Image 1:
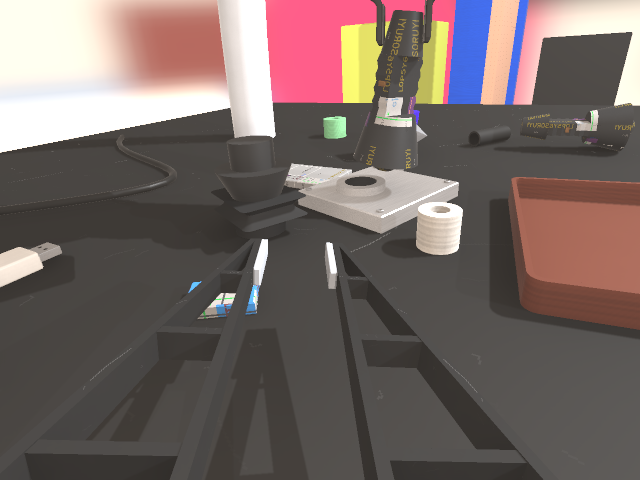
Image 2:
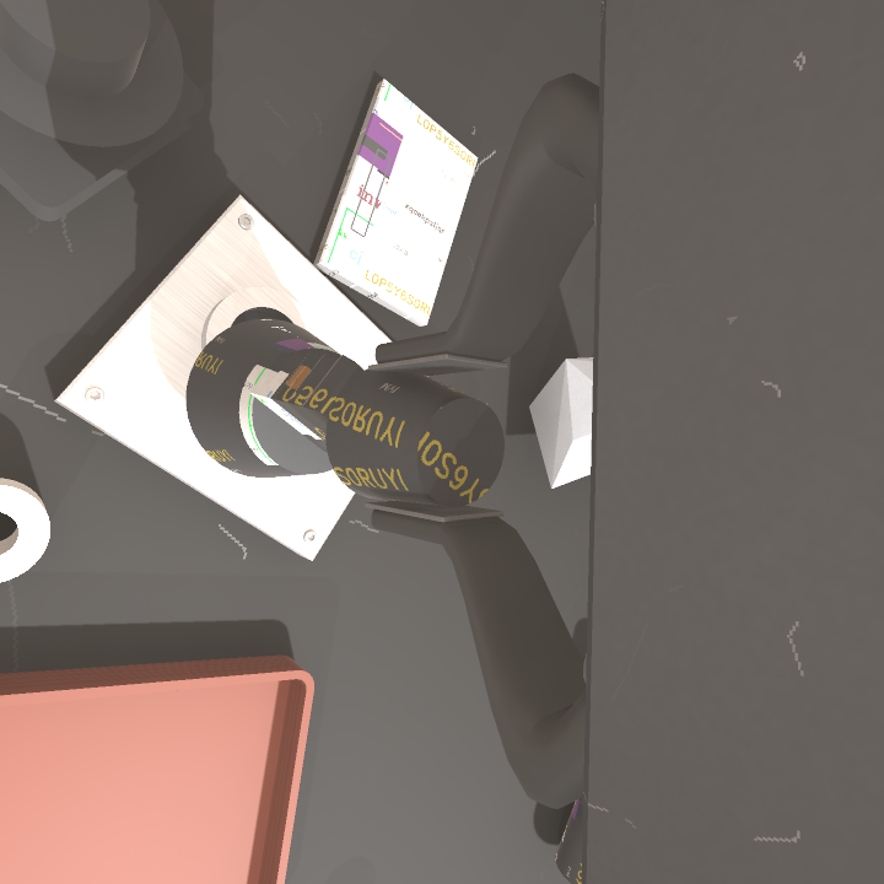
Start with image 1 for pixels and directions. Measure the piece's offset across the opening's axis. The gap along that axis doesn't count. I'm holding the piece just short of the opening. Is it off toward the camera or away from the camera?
It's off toward the camera.
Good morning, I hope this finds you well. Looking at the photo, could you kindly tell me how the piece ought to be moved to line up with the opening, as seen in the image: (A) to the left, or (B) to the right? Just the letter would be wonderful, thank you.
A
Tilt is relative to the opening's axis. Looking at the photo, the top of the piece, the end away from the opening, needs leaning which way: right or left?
left
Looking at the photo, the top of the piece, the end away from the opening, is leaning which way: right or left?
right
